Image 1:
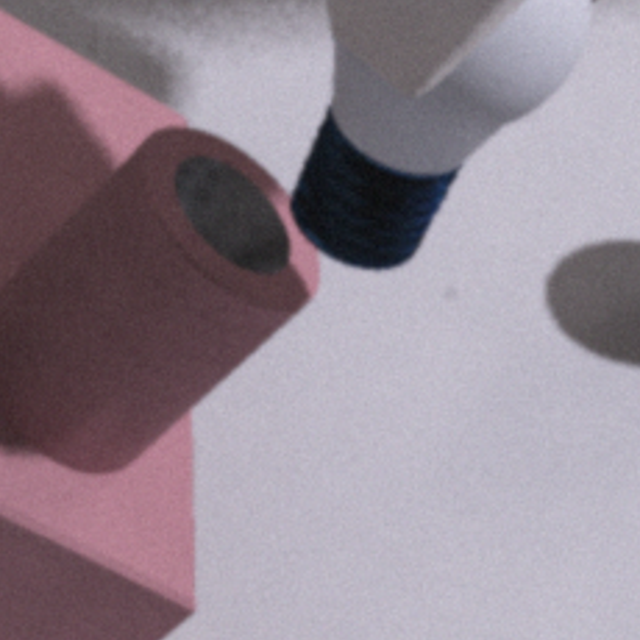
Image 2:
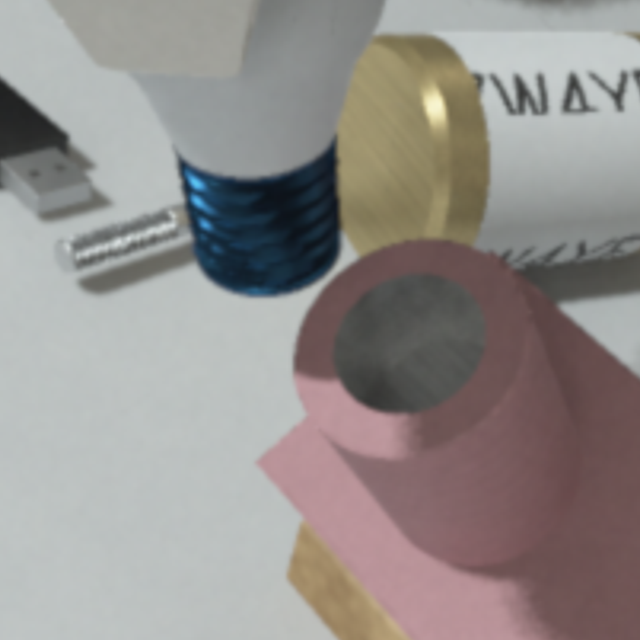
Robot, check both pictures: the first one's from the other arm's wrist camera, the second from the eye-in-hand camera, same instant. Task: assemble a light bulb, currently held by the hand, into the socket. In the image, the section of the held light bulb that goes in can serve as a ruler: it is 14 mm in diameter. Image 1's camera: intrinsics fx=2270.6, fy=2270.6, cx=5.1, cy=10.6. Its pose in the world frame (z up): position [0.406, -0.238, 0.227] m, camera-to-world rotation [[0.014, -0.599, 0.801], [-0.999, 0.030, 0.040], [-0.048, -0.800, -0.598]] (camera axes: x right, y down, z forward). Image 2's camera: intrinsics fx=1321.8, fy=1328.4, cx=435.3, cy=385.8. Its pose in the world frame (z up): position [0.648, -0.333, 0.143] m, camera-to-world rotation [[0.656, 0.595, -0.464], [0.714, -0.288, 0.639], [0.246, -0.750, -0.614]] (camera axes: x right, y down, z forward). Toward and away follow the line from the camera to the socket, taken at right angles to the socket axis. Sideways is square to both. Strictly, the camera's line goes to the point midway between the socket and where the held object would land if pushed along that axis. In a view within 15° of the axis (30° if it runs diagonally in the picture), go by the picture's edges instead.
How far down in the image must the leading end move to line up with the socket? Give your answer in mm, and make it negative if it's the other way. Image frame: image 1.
-8.9
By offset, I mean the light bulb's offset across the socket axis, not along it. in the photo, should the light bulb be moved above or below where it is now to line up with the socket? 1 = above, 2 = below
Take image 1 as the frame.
1
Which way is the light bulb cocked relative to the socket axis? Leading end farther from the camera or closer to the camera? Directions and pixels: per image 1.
farther
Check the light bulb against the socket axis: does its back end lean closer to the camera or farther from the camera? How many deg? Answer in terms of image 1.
13.3° closer
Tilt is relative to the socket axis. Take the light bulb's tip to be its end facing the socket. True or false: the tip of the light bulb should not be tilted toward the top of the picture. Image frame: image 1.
False
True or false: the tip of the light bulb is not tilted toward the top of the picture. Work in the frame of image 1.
True
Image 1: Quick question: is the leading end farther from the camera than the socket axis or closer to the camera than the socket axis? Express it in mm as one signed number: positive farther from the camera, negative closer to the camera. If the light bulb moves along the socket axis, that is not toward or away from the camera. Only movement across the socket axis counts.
-5.6
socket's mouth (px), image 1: (233, 214)
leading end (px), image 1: (353, 222)
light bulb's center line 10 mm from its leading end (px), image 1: (387, 151)
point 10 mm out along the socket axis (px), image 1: (293, 156)
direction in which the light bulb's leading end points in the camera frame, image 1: [-0.23, 0.74, 0.63]
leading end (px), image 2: (269, 249)
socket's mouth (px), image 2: (408, 342)
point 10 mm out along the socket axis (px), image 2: (378, 290)
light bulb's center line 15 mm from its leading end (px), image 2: (252, 114)
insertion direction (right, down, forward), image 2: [0.25, 0.44, 0.86]
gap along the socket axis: 12.9 mm
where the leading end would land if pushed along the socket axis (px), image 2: (315, 317)
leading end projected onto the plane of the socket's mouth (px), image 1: (272, 297)
